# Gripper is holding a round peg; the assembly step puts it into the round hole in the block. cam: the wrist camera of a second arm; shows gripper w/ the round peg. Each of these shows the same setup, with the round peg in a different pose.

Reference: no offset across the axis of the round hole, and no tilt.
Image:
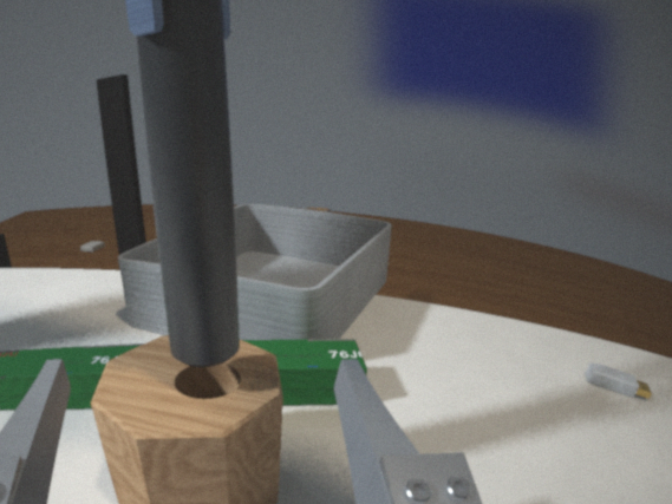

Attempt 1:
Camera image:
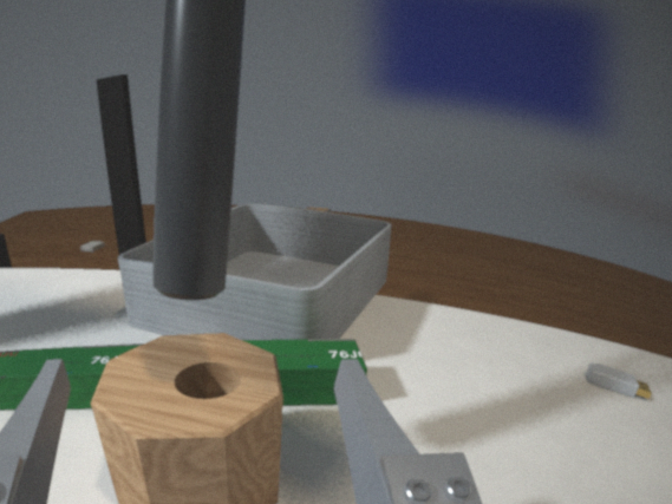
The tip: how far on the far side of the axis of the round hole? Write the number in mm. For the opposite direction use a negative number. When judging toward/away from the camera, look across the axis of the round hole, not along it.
3.1

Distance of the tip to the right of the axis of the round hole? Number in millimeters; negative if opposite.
-3.5

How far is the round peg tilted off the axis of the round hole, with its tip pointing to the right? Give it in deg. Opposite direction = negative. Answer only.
-7
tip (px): (188, 291)

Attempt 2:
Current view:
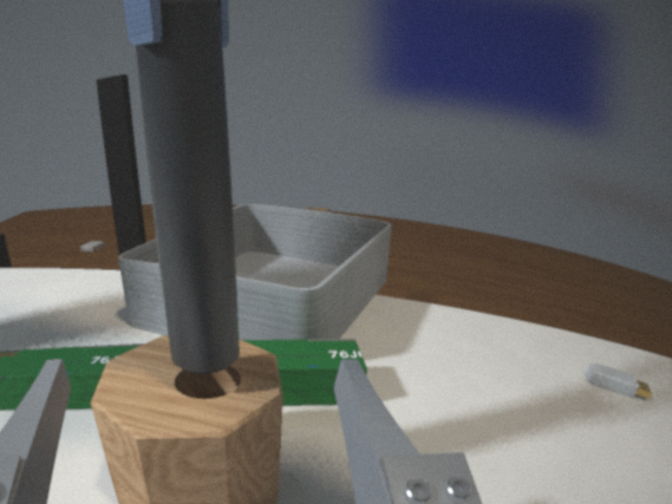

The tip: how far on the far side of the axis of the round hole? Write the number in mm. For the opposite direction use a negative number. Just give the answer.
0.0

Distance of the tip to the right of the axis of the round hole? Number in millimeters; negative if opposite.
-0.1

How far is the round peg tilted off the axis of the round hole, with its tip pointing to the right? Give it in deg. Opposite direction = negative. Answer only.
0
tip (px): (205, 359)
